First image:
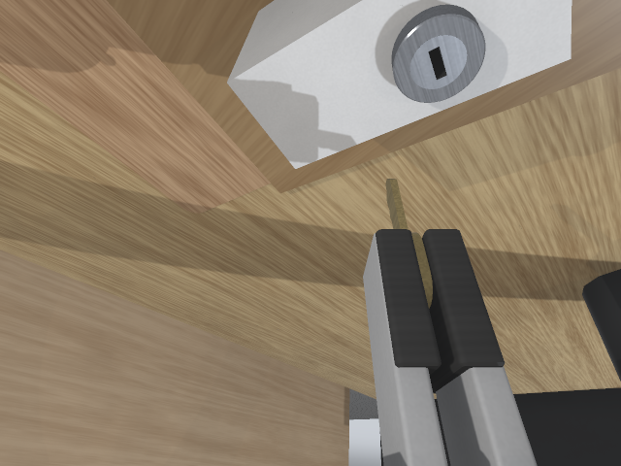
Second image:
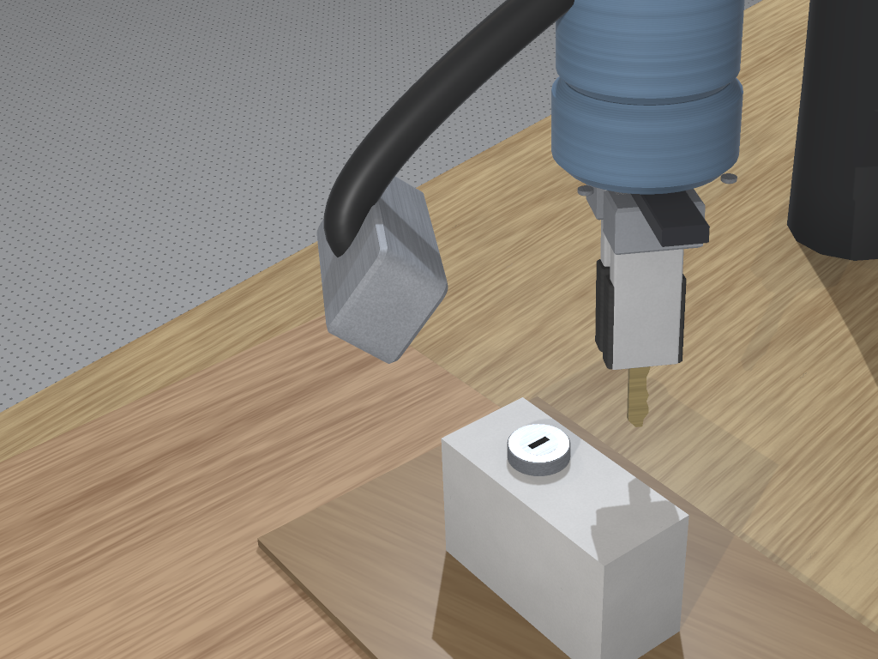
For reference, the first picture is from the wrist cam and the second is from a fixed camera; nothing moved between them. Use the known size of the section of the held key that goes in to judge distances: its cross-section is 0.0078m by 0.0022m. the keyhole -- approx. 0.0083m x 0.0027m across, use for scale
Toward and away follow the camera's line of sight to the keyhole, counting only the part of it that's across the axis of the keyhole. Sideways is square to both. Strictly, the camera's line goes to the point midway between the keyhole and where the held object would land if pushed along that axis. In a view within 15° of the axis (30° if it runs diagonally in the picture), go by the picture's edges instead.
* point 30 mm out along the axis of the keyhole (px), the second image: (539,374)
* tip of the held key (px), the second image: (638,425)
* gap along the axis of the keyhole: 8.4 mm
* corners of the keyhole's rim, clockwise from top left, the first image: (428,51), (439,46), (447,75), (436,80)
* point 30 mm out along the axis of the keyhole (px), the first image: (459,136)
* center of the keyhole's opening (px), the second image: (538,442)
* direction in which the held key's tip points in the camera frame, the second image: [0.04, 0.87, 0.49]
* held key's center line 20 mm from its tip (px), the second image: (639,376)
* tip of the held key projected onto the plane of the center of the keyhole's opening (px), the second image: (637,444)
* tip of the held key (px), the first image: (389,181)
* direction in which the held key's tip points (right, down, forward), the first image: [0.00, -0.80, 0.60]
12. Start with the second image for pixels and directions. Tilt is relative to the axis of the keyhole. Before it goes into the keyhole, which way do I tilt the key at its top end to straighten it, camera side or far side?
Camera side
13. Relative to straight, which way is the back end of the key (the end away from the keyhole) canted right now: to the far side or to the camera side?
Far side
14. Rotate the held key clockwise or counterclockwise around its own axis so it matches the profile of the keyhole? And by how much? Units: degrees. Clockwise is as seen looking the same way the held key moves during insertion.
counterclockwise, 30°
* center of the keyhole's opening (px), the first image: (437,63)
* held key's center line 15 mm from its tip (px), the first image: (396,216)
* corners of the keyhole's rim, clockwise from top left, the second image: (527,445), (545,436), (550,439), (532,449)
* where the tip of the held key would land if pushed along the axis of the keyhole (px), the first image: (388,163)
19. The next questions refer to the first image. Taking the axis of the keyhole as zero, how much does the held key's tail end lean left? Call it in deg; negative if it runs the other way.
-4
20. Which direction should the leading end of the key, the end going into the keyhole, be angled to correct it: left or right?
right
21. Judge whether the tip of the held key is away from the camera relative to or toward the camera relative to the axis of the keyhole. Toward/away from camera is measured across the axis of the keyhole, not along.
away
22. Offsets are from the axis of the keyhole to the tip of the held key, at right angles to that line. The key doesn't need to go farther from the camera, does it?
No, it doesn't.
